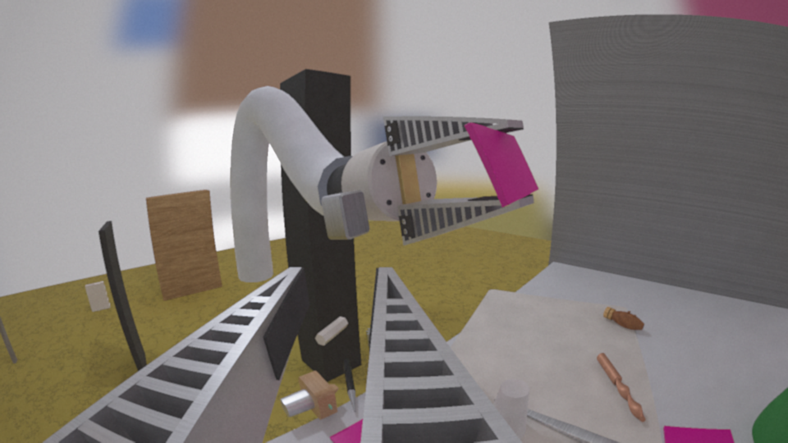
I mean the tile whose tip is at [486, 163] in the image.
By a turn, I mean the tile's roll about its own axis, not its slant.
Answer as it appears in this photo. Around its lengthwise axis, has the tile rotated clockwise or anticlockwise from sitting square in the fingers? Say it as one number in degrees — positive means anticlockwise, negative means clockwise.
17.9

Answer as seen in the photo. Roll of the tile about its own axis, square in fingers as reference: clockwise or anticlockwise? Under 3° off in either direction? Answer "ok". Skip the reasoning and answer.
anticlockwise

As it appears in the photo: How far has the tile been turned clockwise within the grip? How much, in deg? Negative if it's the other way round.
-17.9
